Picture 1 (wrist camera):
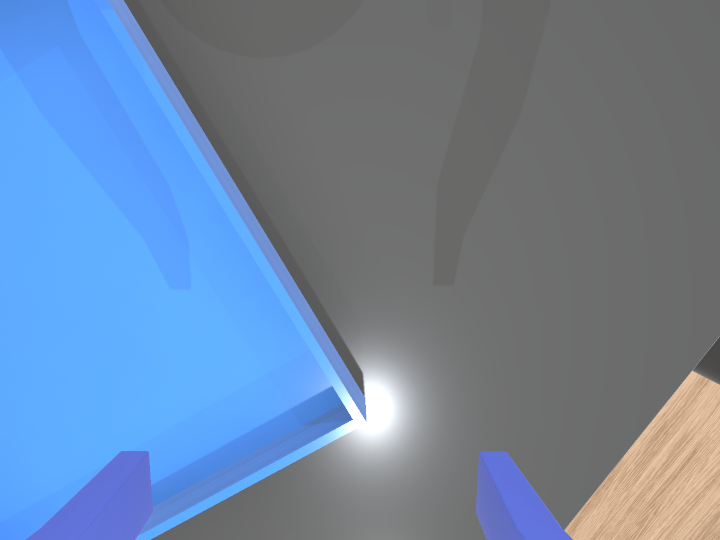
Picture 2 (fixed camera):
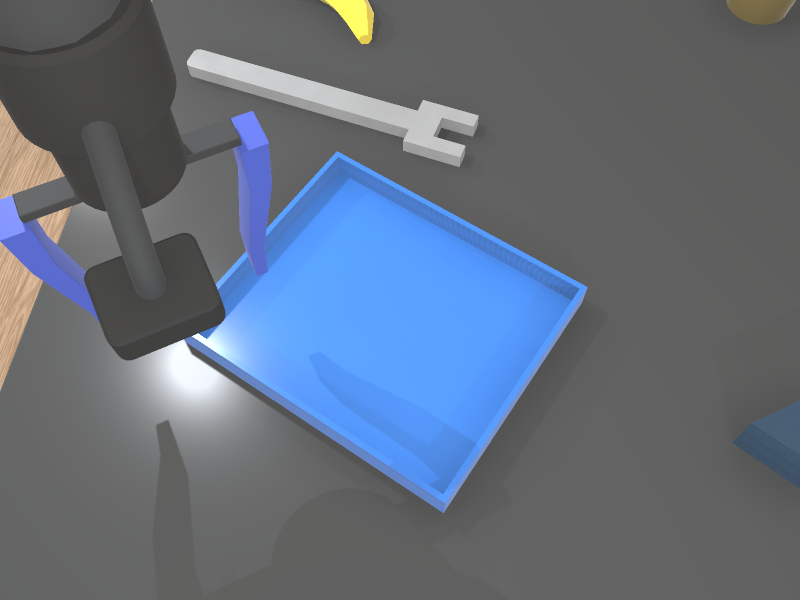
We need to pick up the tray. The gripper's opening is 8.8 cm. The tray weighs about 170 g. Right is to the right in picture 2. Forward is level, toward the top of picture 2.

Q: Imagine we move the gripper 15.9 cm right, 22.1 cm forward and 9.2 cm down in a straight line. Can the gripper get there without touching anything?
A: No
